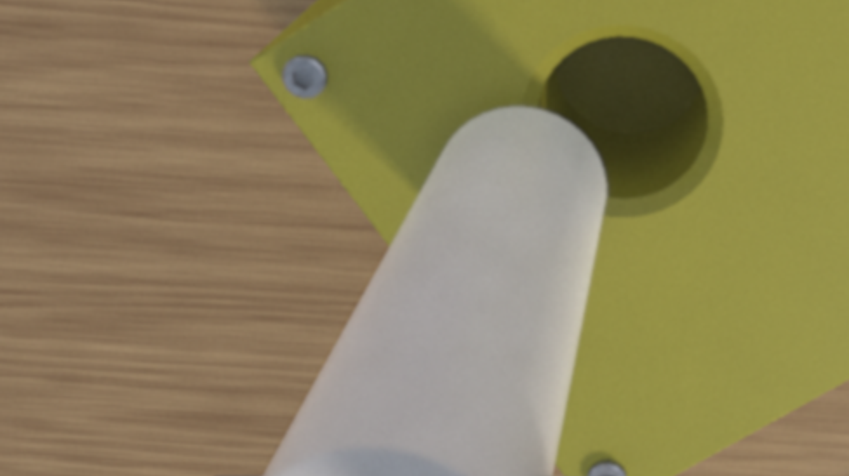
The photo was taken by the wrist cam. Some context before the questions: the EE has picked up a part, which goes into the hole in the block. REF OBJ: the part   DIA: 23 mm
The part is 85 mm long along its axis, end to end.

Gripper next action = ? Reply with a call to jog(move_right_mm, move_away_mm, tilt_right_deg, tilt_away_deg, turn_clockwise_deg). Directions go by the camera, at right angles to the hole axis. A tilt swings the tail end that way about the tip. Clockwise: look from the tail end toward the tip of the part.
jog(11.3, -11.7, 1, 0, 0)
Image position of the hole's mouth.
(622, 123)
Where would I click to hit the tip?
(521, 187)
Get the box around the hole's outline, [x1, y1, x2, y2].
[535, 40, 708, 203]
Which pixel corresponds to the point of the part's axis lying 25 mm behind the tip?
(494, 262)
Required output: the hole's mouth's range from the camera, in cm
18.8 cm
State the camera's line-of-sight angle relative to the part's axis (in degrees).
22°
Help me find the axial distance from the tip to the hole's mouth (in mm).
1 mm
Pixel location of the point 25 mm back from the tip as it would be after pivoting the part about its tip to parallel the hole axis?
(497, 262)
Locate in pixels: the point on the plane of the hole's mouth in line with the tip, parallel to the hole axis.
(522, 183)
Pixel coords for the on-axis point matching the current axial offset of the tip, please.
(621, 126)
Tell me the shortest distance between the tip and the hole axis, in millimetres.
16 mm
